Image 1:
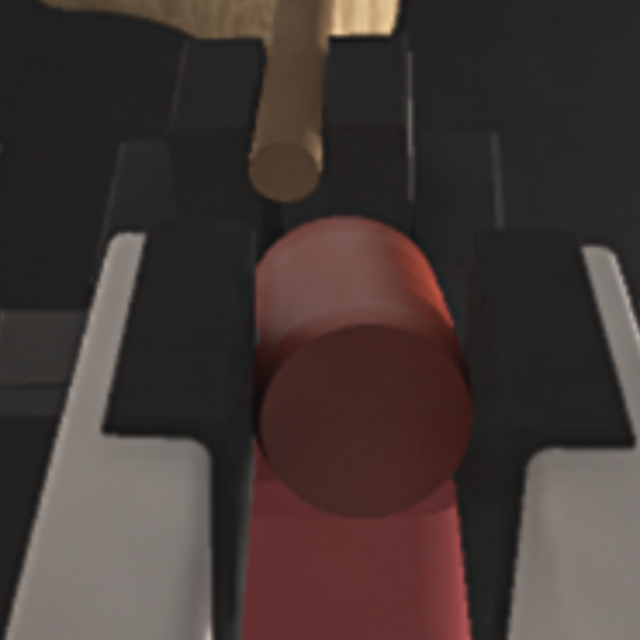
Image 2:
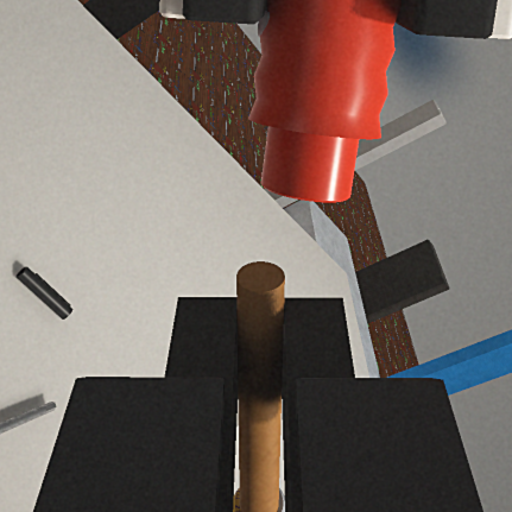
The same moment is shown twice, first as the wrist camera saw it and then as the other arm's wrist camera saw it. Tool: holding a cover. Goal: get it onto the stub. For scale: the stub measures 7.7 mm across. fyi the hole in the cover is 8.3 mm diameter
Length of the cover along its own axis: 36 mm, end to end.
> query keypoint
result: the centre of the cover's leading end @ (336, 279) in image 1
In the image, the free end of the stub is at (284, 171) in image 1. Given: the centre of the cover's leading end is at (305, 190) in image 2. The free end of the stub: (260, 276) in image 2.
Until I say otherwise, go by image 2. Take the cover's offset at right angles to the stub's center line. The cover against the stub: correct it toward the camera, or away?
away
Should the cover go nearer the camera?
No
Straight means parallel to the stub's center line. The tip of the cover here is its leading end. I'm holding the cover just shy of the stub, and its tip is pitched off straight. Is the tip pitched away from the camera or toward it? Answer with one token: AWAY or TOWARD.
TOWARD
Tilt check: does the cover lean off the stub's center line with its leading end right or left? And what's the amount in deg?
6 degrees left
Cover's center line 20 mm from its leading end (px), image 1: (351, 351)
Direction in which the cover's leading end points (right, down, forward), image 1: [-0.07, -0.30, 0.95]
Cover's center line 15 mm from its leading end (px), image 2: (320, 86)
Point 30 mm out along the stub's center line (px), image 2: (261, 97)
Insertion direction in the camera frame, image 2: [-0.01, 0.91, 0.40]
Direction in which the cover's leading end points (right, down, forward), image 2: [-0.13, 0.98, 0.12]
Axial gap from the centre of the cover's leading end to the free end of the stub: 16.8 mm
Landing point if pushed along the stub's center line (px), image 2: (301, 286)
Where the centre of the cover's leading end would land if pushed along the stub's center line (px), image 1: (342, 189)
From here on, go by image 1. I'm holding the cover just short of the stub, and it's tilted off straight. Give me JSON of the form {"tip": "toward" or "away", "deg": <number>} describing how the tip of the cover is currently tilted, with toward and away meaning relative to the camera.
{"tip": "away", "deg": 18}
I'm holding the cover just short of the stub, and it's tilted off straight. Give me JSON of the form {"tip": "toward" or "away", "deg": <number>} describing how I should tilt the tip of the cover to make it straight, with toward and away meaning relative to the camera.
{"tip": "toward", "deg": 18}
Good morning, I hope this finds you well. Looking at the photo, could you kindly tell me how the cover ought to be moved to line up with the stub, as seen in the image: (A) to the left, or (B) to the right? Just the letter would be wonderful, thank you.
A
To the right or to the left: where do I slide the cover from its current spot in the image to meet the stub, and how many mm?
To the left, 6.5 mm
